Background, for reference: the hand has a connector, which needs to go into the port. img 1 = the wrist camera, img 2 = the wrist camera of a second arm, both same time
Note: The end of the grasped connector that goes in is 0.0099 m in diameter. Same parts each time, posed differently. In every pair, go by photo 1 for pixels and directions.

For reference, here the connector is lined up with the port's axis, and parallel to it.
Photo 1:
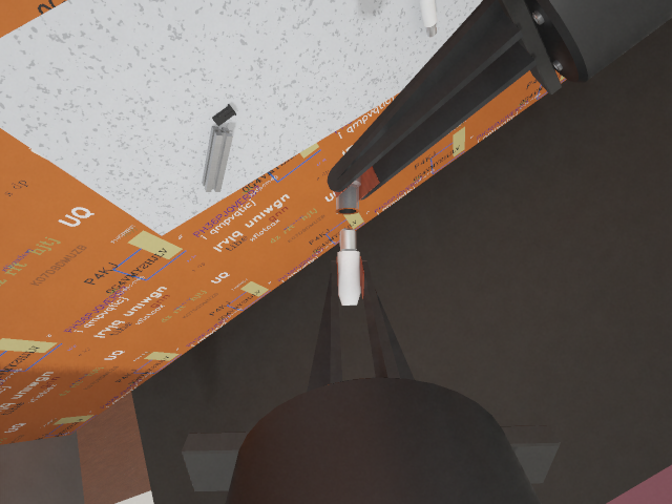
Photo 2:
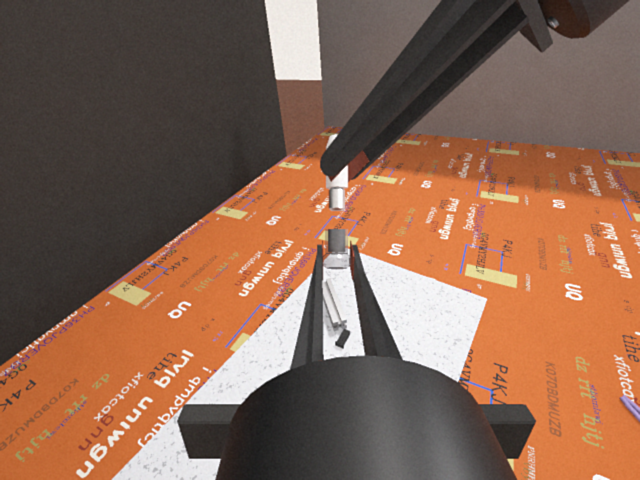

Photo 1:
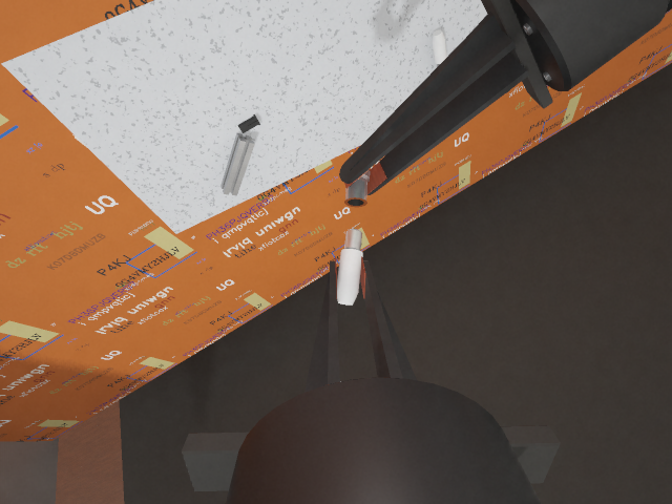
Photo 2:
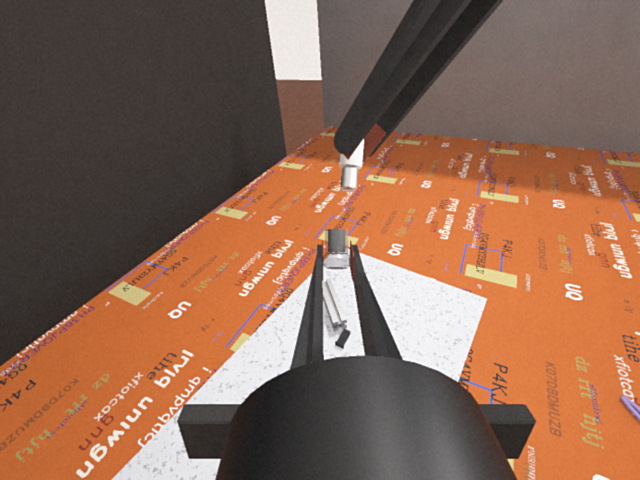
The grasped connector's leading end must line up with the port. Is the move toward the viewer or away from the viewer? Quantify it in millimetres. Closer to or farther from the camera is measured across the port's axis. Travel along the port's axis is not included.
9 mm away
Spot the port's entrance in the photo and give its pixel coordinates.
(355, 202)

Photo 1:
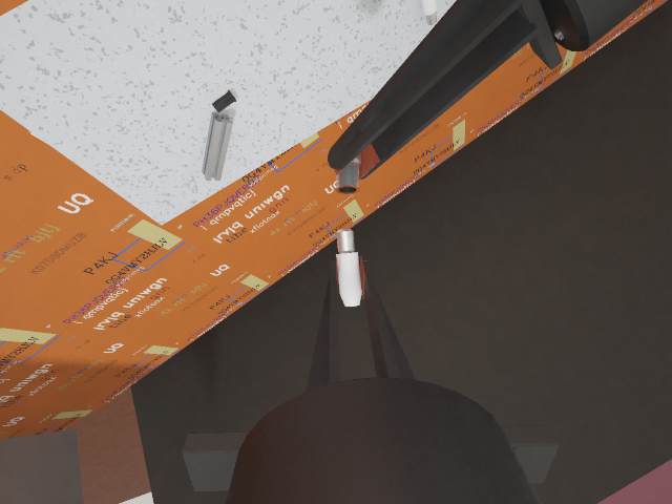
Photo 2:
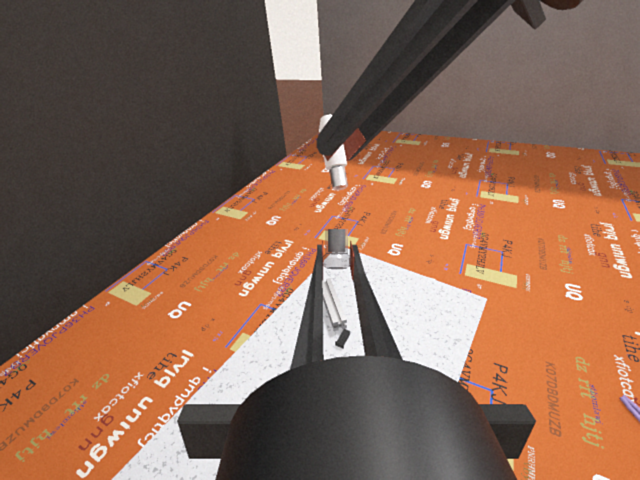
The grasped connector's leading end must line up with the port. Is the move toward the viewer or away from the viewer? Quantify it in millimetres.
1 mm away
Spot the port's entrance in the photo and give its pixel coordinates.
(347, 189)

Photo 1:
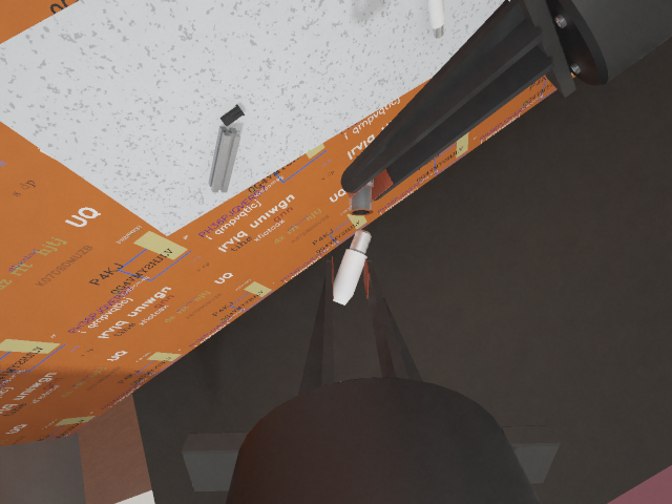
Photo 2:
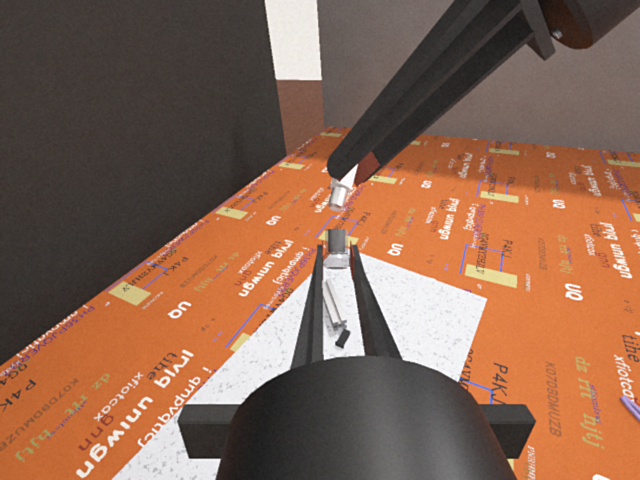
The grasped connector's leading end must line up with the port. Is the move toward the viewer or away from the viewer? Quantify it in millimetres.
0 mm
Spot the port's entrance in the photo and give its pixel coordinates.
(360, 212)

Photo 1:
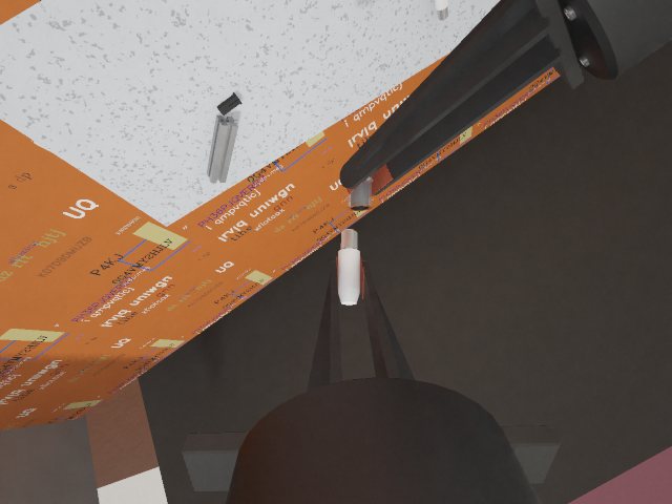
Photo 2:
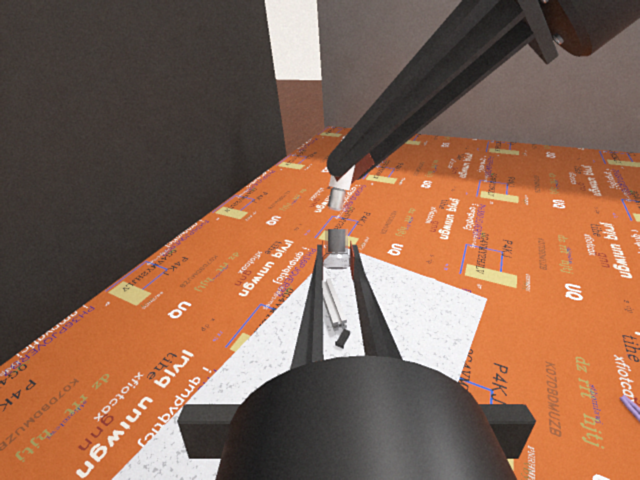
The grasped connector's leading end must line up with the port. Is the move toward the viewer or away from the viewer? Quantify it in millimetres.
7 mm toward
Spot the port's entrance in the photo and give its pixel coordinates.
(359, 208)
